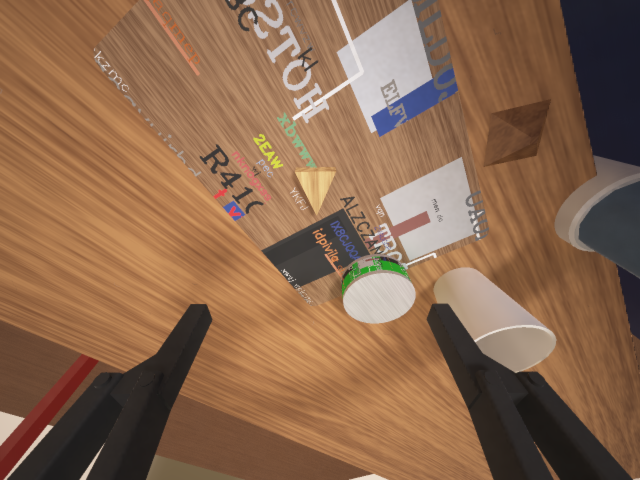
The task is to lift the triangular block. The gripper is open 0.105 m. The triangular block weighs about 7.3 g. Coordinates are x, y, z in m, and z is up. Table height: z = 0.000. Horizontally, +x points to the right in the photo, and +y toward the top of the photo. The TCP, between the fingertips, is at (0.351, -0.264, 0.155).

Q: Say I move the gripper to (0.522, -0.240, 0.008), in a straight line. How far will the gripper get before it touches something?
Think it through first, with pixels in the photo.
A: Path of the gripper's tip: (319, 312) to (499, 171)
Height above the table: 0.155 m to 0.008 m
Nothing is in the way.
Answer: All the way

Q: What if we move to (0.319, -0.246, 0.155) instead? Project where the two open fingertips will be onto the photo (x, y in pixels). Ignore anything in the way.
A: (126, 286) and (365, 285)

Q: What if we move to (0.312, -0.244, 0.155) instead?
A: (108, 283) and (349, 282)

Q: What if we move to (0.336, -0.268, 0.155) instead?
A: (180, 319) and (395, 318)

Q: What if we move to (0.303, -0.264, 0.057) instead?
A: (197, 217) and (324, 217)
